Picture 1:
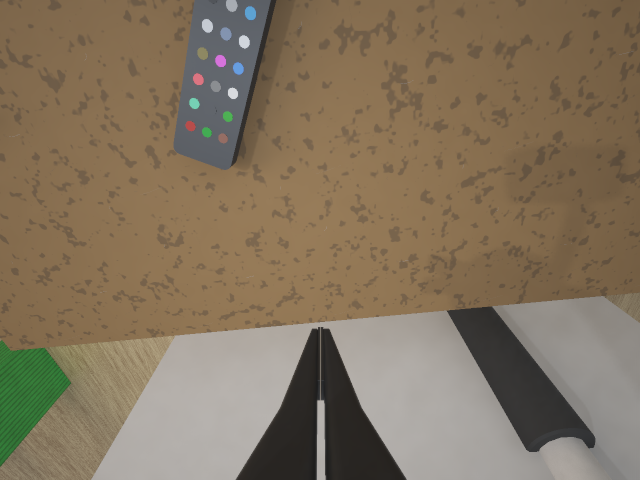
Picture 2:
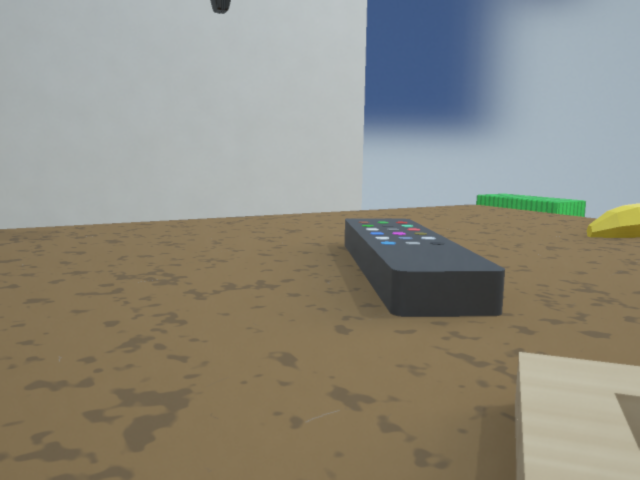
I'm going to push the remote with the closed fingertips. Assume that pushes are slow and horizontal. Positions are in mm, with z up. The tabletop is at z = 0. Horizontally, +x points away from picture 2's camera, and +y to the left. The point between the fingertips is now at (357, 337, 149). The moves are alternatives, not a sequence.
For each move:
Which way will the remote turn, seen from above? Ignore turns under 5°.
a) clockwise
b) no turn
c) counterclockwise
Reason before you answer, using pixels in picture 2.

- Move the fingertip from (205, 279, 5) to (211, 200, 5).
Center of mass: (403, 253)
Path: (303, 288) to (490, 287)
Looking along the push, its line passes 60 mm right of the center of mass.
Pushing on the right turns it counterclockwise.
Answer: c

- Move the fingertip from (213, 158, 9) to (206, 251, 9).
Center of mass: (403, 253)
Path: (588, 279) to (371, 280)
Looking along the push, its line passes 61 mm left of the center of mass.
Pushing on the left turns it clockwise.
Answer: a

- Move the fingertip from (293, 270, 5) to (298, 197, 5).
Center of mass: (403, 253)
Path: (322, 250) to (449, 251)
Looking along the push, its line passes 27 mm left of the center of mass.
Pushing on the left turns it clockwise.
Answer: a
